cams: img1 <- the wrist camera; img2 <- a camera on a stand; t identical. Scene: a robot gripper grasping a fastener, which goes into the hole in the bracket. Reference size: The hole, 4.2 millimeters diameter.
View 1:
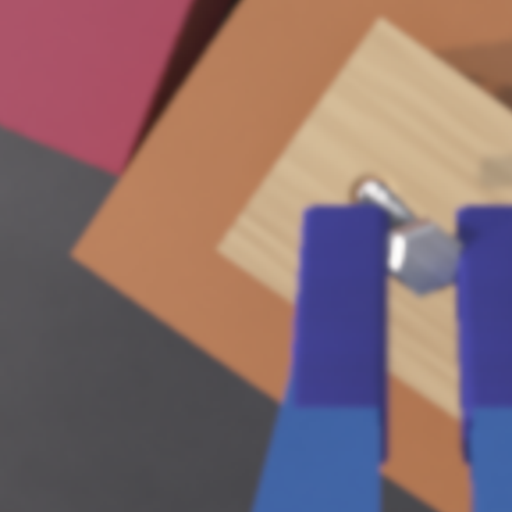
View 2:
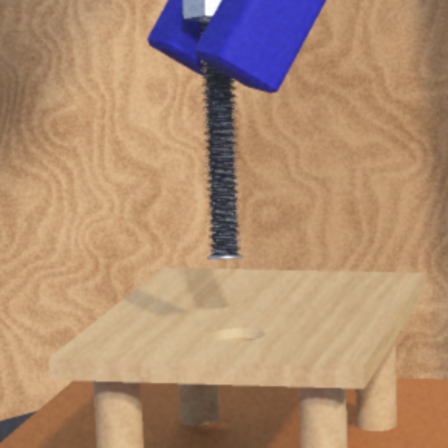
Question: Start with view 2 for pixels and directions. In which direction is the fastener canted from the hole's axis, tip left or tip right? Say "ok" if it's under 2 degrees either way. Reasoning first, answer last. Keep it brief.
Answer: Tip at (225, 259)
10 mm back along its center line: (222, 166)
If it were straight, that would be at (222, 167)
The difference has a component of 0.1 px left
At about 9.39 px/mm, that's 0.1 / 9.39 = 0.0 mm
Its rear end leans asin(0.0 / 10) = 0° that way
Answer: ok
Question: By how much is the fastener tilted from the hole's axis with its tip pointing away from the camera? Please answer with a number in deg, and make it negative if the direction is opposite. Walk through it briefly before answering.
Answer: If it were straight, the fastener would be seen about 78° from end-on
It's seen about 89° from end-on
Its rear end leans 89 - 78 = 11° farther from the camera, so its tip points closer to the camera
Answer: -11
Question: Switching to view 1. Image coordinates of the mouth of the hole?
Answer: (373, 196)
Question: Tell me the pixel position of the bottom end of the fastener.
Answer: (375, 197)
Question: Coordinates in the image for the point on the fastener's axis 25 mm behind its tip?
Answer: (418, 250)
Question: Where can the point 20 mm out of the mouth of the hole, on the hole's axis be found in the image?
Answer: (368, 221)
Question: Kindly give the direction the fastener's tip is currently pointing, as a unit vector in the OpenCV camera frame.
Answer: [-0.20, -0.27, 0.94]
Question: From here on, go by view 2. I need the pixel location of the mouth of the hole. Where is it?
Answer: (237, 334)
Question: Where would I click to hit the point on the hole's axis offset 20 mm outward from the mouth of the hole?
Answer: (231, 153)
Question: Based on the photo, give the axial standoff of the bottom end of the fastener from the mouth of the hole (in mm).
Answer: 8.5 mm
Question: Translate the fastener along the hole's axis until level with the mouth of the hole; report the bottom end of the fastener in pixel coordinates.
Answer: (228, 335)
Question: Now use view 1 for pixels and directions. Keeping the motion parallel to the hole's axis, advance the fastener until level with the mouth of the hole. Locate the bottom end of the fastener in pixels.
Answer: (377, 188)
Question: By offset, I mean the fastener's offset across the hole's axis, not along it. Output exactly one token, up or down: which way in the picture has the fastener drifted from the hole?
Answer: up
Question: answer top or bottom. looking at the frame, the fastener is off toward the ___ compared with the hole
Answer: top
